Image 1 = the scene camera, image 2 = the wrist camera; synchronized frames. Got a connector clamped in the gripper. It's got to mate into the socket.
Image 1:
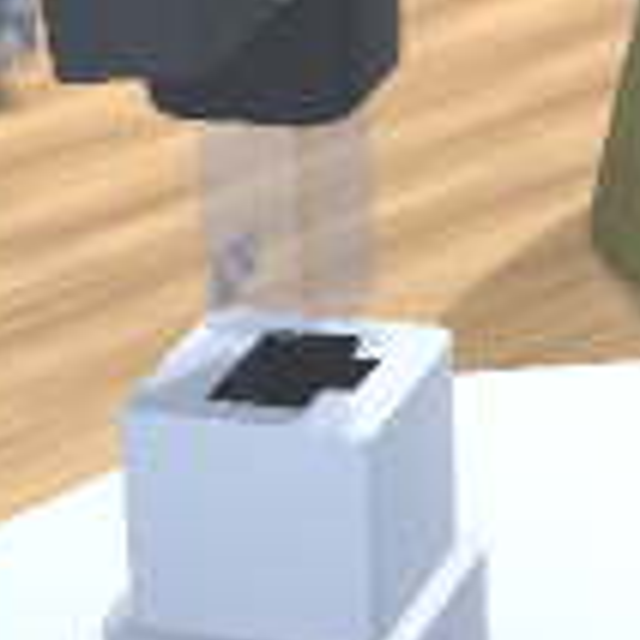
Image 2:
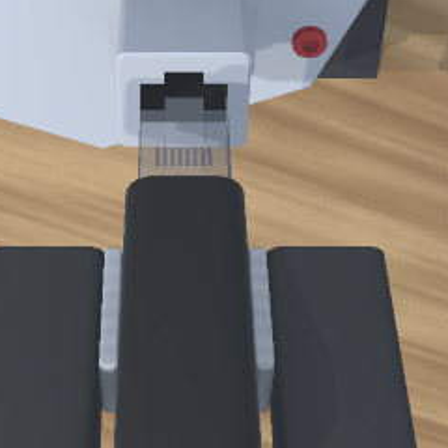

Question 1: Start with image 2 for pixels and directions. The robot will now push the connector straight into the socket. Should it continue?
Yes. It's lined up and straight, so slide it straight in.
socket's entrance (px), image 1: (286, 368)
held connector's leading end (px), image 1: (284, 302)
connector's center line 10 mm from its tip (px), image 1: (278, 159)
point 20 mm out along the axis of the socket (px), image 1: (274, 83)
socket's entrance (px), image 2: (183, 103)
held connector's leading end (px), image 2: (183, 127)
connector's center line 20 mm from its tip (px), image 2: (185, 244)
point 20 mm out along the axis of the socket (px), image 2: (184, 214)
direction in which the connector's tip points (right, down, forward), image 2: [0.00, -0.59, 0.81]
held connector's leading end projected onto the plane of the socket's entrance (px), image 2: (183, 102)
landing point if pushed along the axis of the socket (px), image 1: (287, 368)
